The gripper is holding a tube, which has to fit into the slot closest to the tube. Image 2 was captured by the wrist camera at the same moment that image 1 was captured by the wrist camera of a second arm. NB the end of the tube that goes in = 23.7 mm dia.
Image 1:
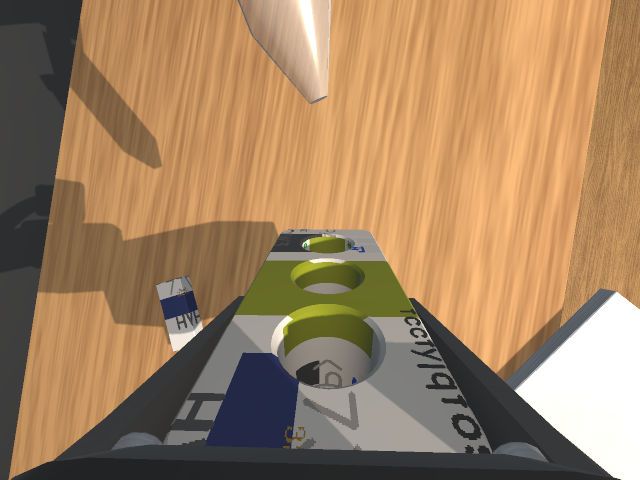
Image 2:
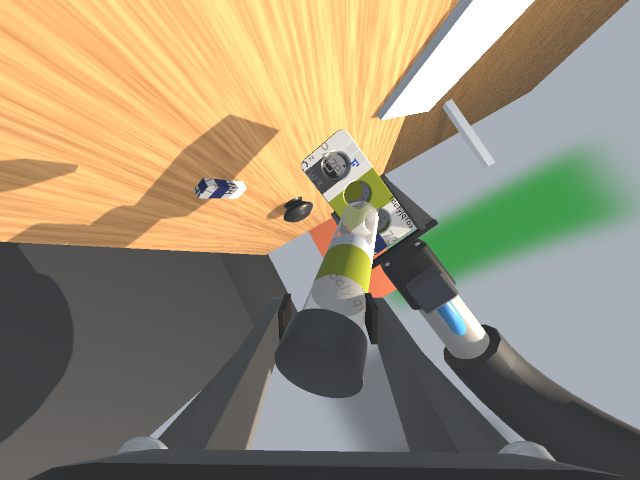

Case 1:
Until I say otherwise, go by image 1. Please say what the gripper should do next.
Swing the tube's back end 21° right and 3° farther from the camera, pivoting on its tip. Move the tube 3.1 mm right. Then guide it straight in.
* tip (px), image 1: (318, 99)
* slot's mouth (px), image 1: (327, 273)
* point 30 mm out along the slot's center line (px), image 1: (328, 196)
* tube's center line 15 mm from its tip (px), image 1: (299, 43)
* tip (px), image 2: (363, 205)
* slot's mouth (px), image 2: (357, 194)
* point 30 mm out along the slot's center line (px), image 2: (361, 198)
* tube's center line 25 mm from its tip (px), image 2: (359, 220)
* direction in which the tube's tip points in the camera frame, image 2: [0.26, -0.52, 0.81]
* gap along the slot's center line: 59.4 mm
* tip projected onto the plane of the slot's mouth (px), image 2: (354, 196)
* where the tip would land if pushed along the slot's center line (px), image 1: (319, 273)

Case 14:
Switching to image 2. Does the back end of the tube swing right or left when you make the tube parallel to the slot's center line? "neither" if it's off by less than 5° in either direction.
right

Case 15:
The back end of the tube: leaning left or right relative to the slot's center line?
left
